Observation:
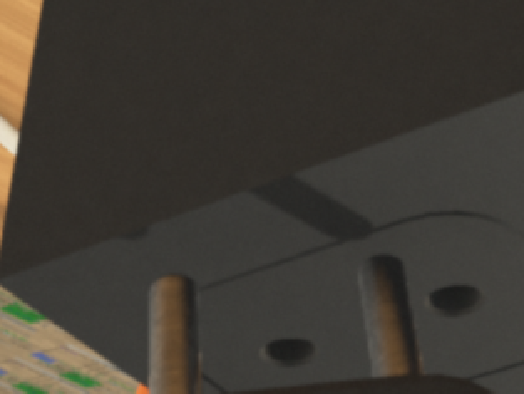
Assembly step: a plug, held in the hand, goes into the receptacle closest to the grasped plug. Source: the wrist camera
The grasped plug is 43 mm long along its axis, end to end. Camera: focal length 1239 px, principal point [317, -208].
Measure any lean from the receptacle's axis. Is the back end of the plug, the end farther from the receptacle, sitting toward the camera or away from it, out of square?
Toward the camera
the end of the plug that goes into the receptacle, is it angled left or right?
left
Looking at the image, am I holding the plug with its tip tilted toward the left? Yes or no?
Yes
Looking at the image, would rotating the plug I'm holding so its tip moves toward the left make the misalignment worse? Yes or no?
Yes
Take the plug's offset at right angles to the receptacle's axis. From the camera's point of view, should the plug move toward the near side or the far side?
Toward the far side.
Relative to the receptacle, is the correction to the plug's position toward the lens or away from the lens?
Away from the lens
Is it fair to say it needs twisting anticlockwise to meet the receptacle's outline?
Yes
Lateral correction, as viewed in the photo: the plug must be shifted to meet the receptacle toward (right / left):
Right
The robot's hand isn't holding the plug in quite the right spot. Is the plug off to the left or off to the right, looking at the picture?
It's off to the left.
